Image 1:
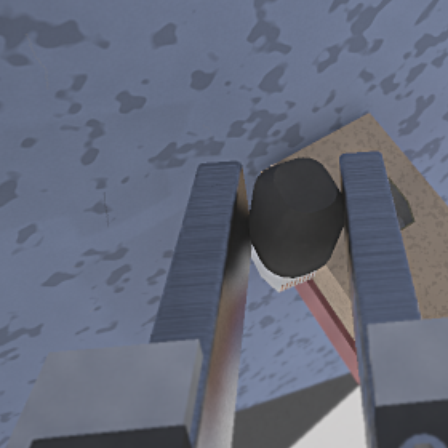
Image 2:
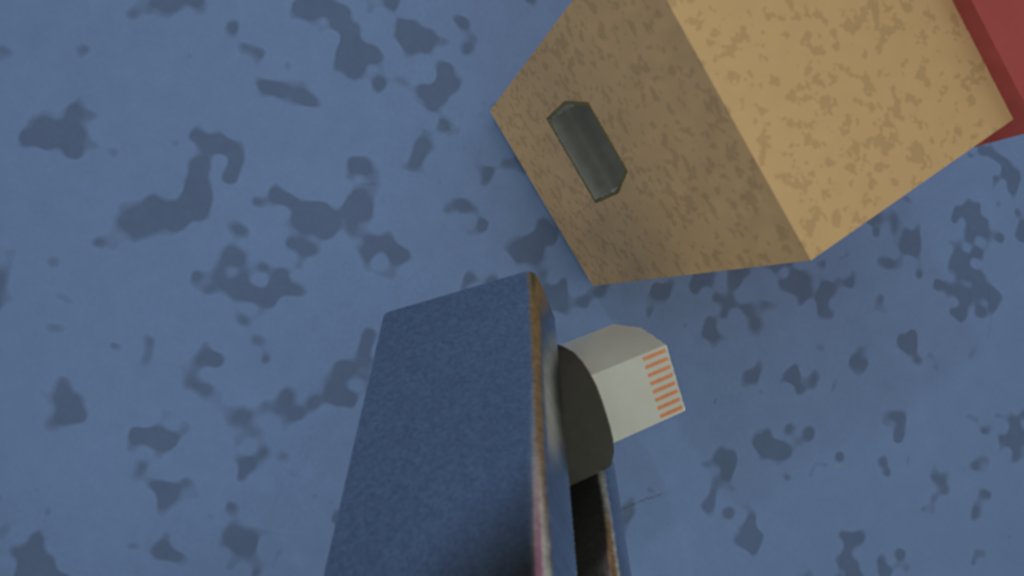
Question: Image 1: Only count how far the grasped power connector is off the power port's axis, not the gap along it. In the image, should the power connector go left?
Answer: No

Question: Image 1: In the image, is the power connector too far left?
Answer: Yes

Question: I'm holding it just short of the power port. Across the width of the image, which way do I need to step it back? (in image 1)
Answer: To the right.

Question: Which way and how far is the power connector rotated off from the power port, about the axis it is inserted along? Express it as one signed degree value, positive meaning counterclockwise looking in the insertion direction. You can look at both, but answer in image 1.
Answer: -5°

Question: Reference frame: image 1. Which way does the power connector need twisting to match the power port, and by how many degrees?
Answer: Counterclockwise, 5°

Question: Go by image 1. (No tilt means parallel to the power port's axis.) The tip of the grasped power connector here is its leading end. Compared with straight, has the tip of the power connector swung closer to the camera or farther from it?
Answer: closer

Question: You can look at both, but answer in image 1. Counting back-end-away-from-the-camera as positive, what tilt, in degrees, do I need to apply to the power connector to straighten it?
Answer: -3 degrees

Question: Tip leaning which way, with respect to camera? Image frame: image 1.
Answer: Toward the camera.

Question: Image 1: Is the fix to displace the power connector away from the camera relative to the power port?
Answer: Yes

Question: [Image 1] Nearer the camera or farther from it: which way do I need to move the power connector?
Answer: Farther from it.

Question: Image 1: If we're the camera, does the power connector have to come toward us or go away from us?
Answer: away from us

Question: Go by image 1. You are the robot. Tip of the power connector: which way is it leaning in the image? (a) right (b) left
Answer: b

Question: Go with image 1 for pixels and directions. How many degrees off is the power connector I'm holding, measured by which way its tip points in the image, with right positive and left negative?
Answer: -13°

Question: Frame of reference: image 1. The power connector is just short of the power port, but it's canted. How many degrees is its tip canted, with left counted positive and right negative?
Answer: +13°
